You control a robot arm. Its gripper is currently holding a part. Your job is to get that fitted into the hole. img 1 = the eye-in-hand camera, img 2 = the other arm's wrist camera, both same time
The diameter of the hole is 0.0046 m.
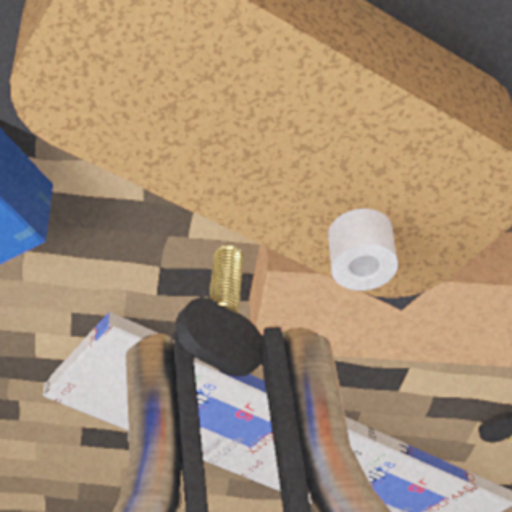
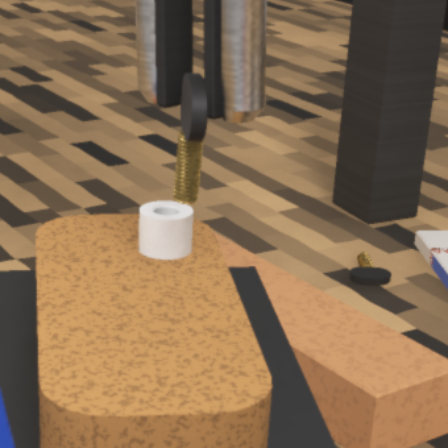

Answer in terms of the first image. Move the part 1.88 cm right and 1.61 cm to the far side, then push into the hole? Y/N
No. Tilt the part's rear end 5° right, pivoting on its tip. Then make that move, and push it straight in.
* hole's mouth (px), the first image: (364, 267)
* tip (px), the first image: (228, 255)
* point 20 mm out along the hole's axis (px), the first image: (377, 371)
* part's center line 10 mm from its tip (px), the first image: (223, 309)
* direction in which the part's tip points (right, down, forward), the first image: [0.14, -0.79, 0.60]
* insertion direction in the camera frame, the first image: [0.06, -0.79, 0.61]
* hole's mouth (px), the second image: (166, 210)
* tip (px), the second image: (185, 199)
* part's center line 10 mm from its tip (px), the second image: (191, 138)
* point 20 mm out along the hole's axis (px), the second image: (170, 99)
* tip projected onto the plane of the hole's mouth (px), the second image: (182, 264)
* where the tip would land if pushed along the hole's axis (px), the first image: (228, 200)
